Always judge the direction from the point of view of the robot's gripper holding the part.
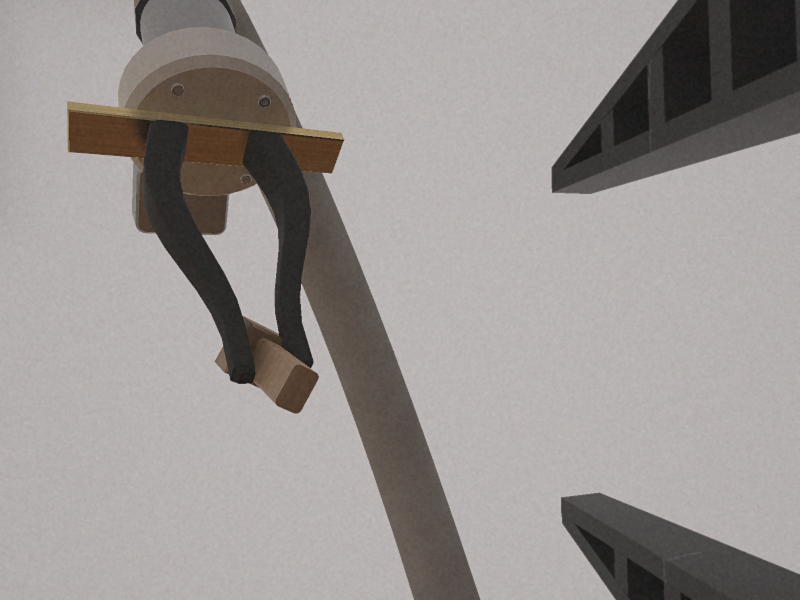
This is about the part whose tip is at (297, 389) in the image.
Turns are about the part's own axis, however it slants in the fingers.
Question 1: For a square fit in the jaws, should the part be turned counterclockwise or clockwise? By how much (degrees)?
clockwise, 28°
